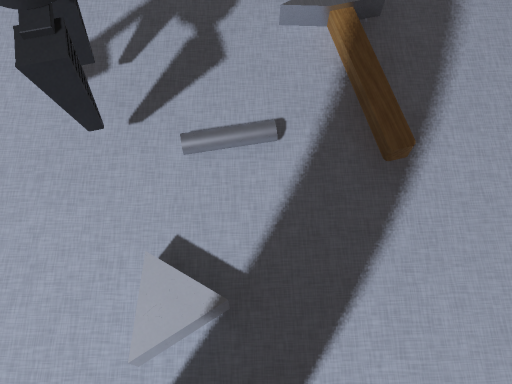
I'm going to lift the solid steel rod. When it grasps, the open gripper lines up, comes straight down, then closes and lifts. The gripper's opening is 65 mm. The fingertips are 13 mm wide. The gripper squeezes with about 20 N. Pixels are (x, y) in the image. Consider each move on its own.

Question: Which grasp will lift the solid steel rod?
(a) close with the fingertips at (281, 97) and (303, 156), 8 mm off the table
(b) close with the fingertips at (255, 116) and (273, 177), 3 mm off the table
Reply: (b)

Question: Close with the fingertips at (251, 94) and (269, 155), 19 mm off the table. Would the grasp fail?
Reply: Yes.

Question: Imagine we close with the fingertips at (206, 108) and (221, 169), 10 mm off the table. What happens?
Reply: It's held firmly, and lifts cleanly.

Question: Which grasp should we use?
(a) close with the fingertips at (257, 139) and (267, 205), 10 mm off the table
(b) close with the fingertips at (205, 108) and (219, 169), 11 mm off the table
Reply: (b)

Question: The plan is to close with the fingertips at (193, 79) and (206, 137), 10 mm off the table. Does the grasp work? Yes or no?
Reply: No

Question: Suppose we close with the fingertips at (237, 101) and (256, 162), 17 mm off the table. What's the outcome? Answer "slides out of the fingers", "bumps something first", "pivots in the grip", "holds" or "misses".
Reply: slides out of the fingers

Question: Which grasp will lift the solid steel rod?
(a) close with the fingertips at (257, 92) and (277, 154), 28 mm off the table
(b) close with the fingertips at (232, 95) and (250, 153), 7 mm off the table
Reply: (b)
